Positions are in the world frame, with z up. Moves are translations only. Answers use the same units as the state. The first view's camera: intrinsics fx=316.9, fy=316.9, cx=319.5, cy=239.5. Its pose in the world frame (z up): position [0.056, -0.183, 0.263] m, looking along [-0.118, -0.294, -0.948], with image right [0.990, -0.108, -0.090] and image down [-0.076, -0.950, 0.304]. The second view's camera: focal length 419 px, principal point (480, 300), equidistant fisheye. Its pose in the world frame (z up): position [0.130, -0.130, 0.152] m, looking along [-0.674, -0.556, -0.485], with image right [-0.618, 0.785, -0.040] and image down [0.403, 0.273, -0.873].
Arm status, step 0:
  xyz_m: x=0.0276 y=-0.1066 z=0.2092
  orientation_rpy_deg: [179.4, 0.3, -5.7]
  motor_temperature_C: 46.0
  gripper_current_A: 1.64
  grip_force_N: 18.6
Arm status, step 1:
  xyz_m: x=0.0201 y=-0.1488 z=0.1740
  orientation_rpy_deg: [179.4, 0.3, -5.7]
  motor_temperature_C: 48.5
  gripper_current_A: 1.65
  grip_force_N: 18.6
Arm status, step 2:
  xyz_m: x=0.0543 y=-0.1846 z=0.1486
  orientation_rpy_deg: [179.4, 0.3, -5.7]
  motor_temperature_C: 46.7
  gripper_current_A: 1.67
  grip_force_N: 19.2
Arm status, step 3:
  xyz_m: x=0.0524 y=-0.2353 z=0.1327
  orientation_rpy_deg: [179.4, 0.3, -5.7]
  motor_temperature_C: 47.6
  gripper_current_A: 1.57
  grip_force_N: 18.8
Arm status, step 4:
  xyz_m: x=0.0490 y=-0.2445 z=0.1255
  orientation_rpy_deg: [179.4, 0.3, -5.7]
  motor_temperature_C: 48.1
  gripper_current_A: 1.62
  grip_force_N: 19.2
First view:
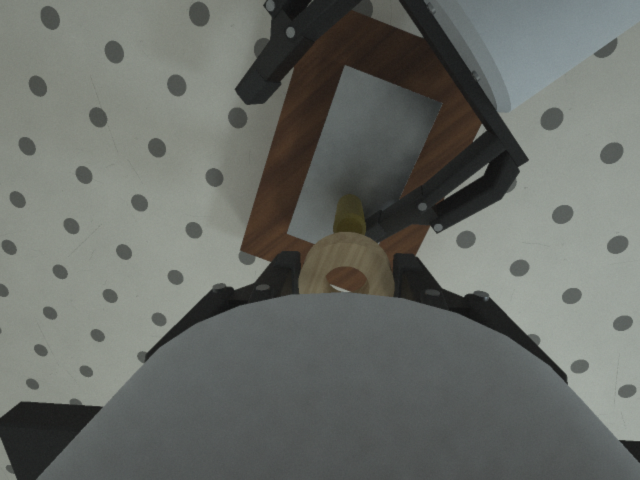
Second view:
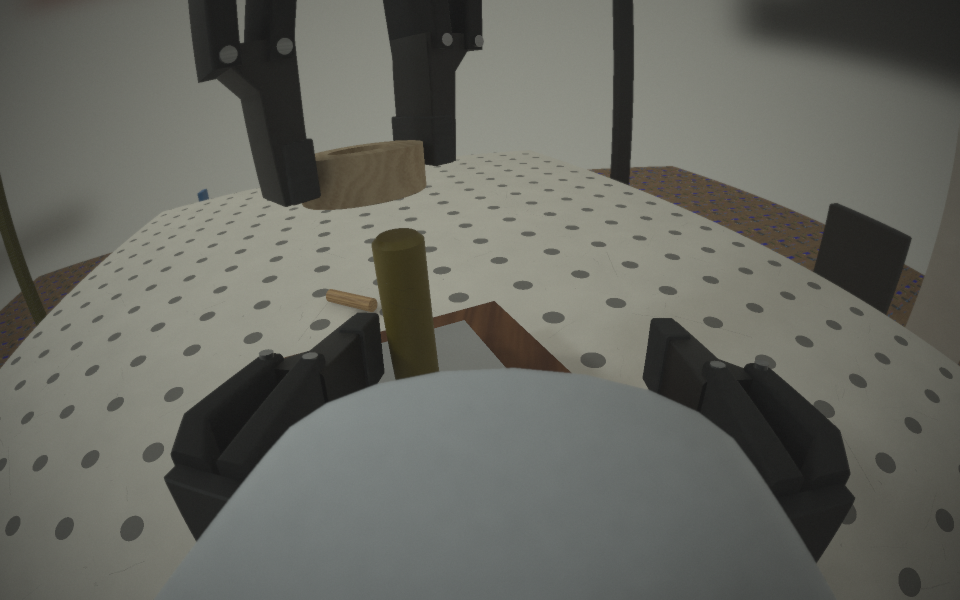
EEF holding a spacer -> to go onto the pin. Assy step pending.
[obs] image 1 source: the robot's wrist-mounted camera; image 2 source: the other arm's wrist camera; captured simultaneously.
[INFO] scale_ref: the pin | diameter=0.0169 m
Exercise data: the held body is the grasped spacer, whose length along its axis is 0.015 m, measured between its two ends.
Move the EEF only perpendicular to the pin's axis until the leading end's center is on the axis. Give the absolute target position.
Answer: x=0.0519 y=-0.2259 z=0.1255

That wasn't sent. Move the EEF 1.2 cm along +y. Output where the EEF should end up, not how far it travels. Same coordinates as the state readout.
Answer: x=0.0490 y=-0.2325 z=0.1255
